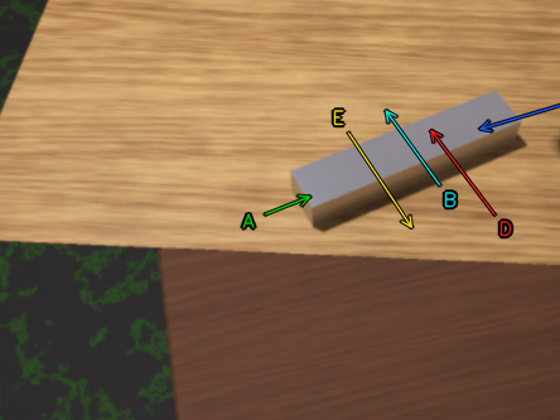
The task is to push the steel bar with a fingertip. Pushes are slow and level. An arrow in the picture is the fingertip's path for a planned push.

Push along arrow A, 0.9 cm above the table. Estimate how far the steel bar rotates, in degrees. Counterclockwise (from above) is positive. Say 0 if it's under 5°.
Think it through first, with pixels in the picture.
The push goes from (265, 214) to (309, 196).
In the picture, it goes mostly right.
The center of mass is at (407, 156).
The push's line passes through the center of mass.
Pushing right, through the center of mass, slides it with almost no turn.
Answer: 0
